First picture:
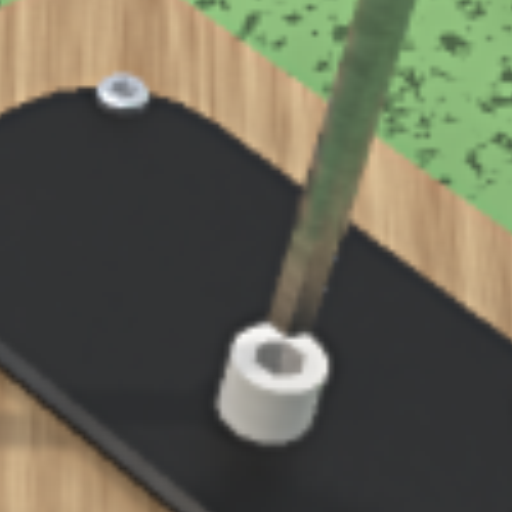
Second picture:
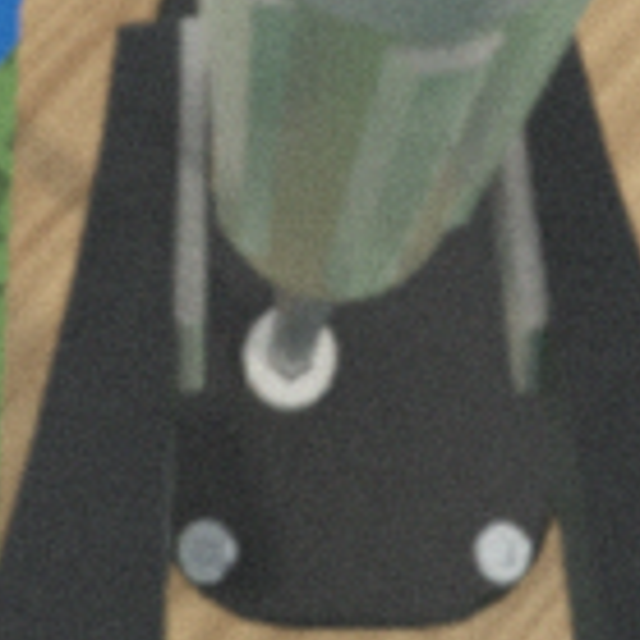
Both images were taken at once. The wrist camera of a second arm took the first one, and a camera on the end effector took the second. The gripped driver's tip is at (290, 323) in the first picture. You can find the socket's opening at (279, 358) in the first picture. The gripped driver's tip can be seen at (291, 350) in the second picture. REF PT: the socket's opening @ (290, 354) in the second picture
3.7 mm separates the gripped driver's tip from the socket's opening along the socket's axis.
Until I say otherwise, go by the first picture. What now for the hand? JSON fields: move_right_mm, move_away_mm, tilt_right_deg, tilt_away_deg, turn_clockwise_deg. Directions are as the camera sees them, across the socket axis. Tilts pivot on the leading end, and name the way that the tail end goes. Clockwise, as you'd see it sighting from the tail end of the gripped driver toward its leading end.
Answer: {"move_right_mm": 0.0, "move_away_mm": 0.0, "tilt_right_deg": 0, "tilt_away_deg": 0, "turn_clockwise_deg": 0}
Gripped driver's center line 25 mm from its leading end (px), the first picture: (368, 61)
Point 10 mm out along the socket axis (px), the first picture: (308, 261)
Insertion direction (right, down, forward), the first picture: [-0.06, 0.67, 0.74]
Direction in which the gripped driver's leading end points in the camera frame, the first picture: [-0.06, 0.67, 0.74]
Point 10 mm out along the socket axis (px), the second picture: (293, 341)
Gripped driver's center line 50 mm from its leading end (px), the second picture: (310, 268)
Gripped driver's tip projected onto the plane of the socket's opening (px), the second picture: (290, 355)
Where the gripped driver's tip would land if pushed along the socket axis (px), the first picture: (280, 358)
